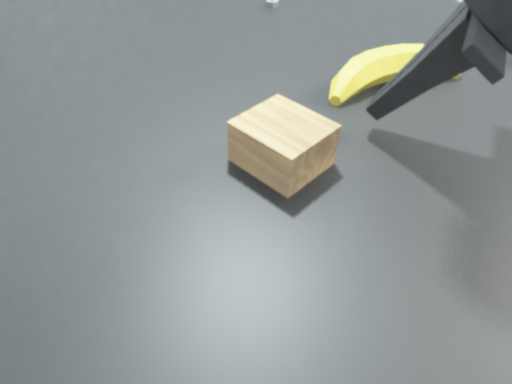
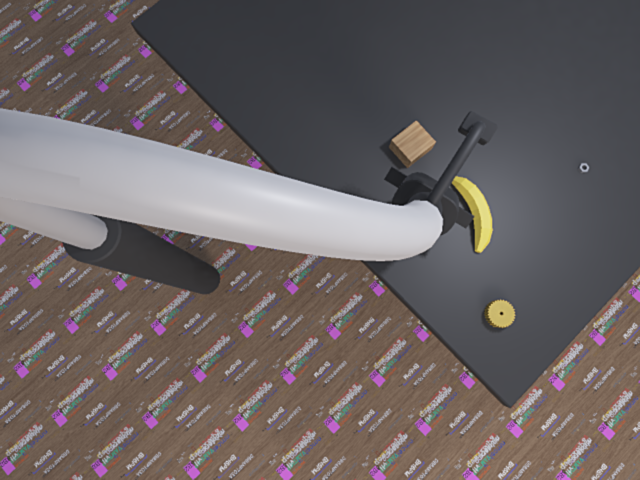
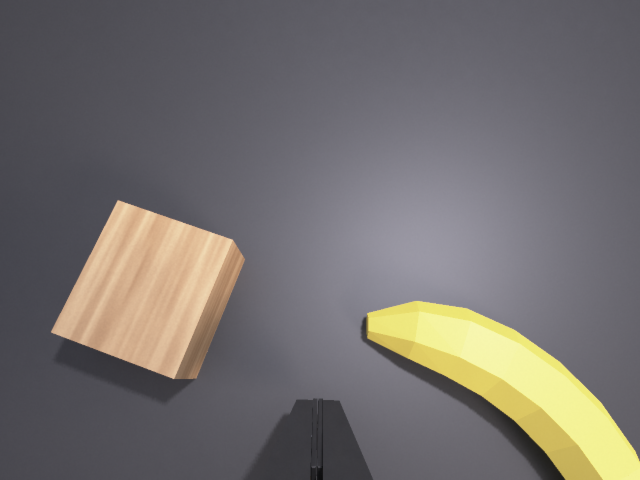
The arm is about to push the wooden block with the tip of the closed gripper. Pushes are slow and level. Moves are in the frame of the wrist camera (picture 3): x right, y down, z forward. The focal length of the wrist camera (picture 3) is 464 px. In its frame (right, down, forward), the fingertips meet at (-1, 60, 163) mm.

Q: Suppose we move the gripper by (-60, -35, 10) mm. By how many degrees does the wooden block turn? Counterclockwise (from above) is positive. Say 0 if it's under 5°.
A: -20

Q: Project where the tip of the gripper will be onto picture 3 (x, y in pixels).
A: (158, 306)

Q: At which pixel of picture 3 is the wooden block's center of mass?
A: (158, 292)
